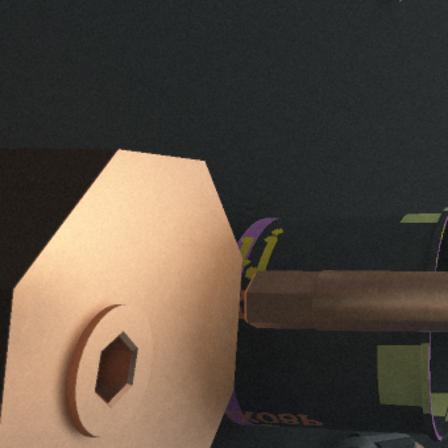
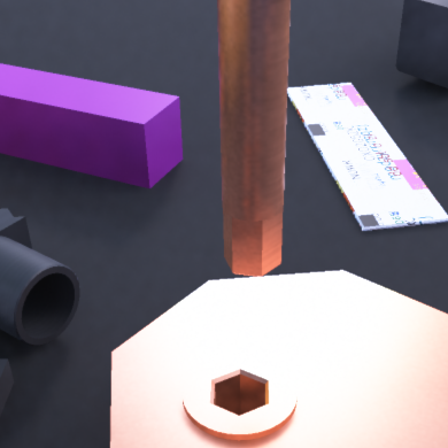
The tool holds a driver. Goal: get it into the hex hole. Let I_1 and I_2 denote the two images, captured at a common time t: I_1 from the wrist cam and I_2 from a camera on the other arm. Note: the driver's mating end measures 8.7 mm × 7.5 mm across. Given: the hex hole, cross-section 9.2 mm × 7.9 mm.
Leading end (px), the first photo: [254, 299]
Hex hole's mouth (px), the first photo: [117, 369]
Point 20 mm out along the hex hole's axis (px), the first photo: [259, 370]
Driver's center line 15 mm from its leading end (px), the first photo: [356, 300]
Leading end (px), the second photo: [252, 262]
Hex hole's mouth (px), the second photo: [239, 391]
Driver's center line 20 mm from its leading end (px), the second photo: [253, 139]
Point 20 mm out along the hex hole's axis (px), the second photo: [238, 287]
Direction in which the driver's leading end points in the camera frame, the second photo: [0.03, 0.77, 0.64]
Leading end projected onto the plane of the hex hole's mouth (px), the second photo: [251, 349]
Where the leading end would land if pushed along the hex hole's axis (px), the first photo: [135, 298]

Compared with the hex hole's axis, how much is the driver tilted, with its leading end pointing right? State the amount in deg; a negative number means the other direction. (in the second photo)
0

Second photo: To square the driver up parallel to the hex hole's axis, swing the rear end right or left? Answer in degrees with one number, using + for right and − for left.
0

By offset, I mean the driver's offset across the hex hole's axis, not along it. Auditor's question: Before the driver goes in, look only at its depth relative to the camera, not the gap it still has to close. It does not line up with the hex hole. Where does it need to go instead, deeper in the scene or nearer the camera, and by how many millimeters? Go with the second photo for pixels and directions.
Nearer the camera, 9.8 mm

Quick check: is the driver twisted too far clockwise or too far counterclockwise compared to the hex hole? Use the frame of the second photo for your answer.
counterclockwise

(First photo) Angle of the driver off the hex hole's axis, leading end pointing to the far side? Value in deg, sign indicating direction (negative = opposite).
0

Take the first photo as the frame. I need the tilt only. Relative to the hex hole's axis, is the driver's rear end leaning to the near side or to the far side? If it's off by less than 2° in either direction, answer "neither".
neither
